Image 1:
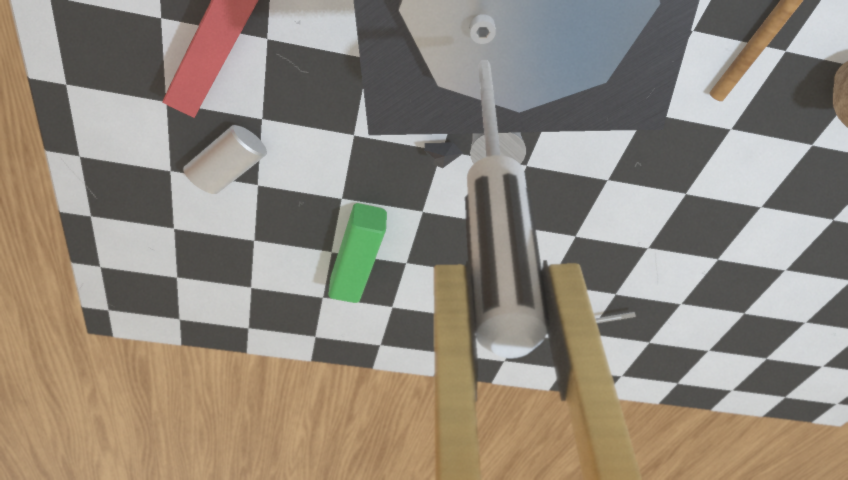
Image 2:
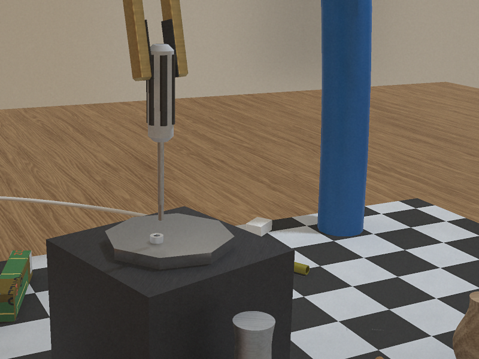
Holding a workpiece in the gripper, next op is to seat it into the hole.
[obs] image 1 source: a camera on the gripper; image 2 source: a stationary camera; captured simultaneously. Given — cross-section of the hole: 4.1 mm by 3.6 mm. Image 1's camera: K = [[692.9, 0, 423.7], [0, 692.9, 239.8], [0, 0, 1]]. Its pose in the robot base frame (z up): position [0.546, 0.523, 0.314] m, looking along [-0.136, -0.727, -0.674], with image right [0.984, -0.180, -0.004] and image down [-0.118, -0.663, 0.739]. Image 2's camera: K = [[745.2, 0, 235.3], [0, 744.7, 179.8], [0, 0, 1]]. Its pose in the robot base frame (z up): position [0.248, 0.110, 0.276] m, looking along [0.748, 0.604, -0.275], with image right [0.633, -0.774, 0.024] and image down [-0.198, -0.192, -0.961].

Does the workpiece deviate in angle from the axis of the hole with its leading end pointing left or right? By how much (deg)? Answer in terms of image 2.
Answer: 0 degrees
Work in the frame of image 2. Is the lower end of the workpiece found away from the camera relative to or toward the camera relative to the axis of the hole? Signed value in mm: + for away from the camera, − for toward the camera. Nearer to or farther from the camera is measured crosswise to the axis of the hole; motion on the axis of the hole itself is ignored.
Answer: -3.5
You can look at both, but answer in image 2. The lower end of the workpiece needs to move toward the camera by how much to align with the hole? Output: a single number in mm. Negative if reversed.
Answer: -3.5
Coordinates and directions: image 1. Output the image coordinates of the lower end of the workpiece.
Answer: [484, 64]
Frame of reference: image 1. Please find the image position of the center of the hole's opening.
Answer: [482, 32]
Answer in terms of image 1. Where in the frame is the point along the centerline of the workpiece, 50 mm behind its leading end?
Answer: [495, 175]
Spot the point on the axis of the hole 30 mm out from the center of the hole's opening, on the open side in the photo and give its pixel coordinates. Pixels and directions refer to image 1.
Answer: [488, 90]
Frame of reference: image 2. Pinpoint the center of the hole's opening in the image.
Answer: [156, 235]
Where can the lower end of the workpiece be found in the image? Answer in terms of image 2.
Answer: [160, 220]
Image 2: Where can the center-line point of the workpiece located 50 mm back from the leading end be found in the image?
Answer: [160, 136]
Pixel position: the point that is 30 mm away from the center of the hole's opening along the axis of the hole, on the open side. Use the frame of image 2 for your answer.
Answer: [156, 186]
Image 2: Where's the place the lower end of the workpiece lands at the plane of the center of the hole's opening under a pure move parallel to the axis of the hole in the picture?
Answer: [160, 237]
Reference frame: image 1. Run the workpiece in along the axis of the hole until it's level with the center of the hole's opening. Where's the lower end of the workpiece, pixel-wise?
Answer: [482, 44]
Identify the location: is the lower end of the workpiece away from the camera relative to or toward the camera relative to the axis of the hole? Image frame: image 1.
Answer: away
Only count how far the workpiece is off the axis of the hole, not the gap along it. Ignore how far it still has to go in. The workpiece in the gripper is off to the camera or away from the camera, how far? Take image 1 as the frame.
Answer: Away from the camera, 4.3 mm.
